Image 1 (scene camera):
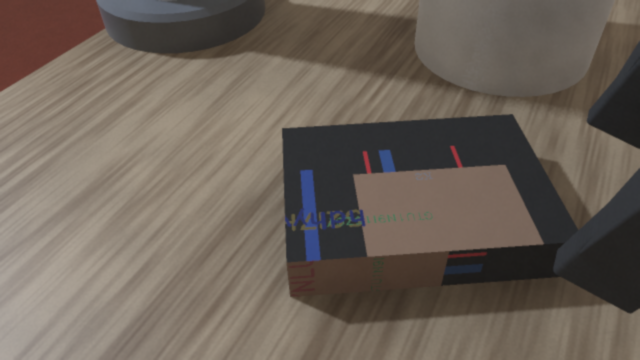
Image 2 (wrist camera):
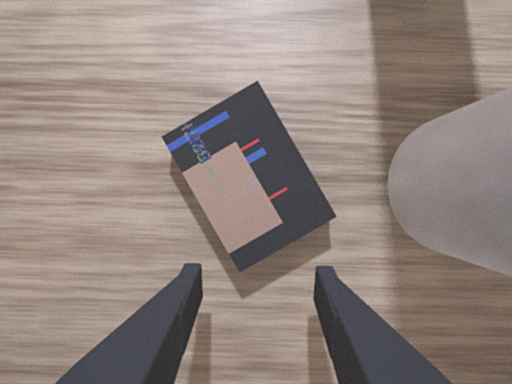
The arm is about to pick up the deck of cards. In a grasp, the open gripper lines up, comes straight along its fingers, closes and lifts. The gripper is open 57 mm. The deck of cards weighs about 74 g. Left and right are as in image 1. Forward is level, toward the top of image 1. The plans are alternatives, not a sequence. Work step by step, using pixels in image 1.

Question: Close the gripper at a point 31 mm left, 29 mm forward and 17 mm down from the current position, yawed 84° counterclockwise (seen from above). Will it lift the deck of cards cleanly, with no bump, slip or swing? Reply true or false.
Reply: Open fingertips: (395, 144) and (550, 203)
Their height above the table: 10 mm
Way in: a finger hits the deck of cards at (402, 122).
Answer: false

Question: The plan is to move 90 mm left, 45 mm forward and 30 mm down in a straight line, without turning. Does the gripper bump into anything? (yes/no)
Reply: Path of the gripper's tip: (606, 195) to (302, 170)
Height above the table: 28 mm to -3 mm
After 31 mm, a finger hits the deck of cards at (527, 141).
Answer: yes
